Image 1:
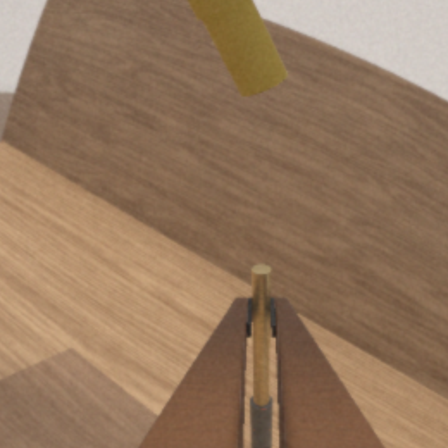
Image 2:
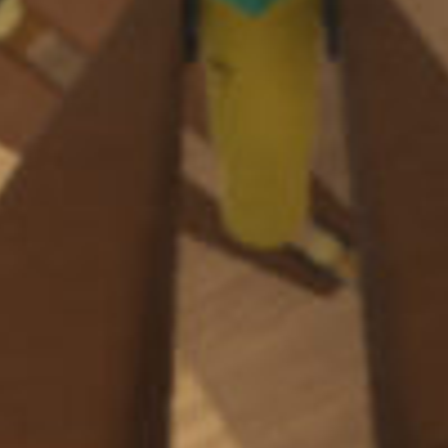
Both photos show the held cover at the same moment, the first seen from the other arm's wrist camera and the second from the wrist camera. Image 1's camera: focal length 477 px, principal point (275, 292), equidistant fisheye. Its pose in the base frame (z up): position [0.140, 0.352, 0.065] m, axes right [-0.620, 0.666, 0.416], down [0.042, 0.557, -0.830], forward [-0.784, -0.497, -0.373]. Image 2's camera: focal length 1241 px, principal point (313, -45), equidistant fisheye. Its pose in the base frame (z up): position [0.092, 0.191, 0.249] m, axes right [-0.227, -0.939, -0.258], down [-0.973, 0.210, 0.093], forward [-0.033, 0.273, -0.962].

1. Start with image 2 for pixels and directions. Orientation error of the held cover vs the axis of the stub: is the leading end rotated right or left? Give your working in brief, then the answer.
Leading end at (265, 211)
50 mm back along its center line: (261, 9)
If it were straight, that would be at (190, 159)
The difference has a component of 59.5 px right
At about 7.78 px/mm, that's 59.5 / 7.78 = 7.6 mm
Its rear end leans asin(7.6 / 50) = 9° that way, so its leading end points left
=> left
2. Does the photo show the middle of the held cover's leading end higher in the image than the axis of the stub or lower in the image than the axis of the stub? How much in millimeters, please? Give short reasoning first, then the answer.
Leading end at (265, 211), stub at (323, 248)
Gap along the axis ≈ 57.8 mm
Pushed straight on, it lands at (317, 246)
Its miss has a component of 1.9 px toward the top of the picture
Scale that way ≈ 4.8 px/mm
Offset = 1.9 / 4.8 = 0.4 mm
=> higher, 0.4 mm
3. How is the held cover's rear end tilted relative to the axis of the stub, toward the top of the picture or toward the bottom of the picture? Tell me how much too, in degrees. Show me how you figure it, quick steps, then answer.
Leading end at (265, 211)
50 mm back along its center line: (261, 9)
If it were straight, that would be at (190, 159)
The difference has a component of 158.0 px toward the top of the picture
At about 7.75 px/mm, that's 158.0 / 7.75 = 20.4 mm
Its rear end leans asin(20.4 / 50) = 24° that way, so its leading end points toward the bottom of the picture
=> up, 24°
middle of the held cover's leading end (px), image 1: (264, 84)
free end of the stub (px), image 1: (261, 269)
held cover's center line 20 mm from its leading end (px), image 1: (232, 19)
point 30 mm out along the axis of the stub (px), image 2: (300, 232)
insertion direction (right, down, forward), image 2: [0.15, 0.32, 0.93]
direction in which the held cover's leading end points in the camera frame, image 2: [-0.02, 0.68, 0.73]
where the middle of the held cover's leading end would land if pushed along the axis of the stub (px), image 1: (262, 271)
